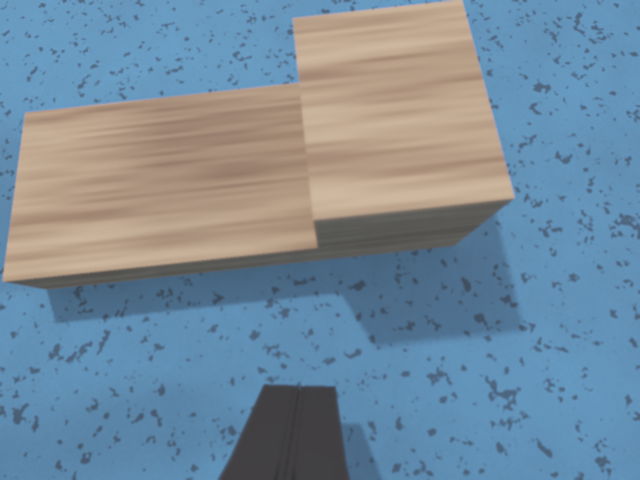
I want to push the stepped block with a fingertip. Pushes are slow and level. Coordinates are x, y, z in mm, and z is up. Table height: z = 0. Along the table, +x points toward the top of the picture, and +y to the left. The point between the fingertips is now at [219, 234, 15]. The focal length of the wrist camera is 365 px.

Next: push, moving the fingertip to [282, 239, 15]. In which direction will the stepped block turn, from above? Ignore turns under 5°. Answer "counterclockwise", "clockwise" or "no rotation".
no rotation
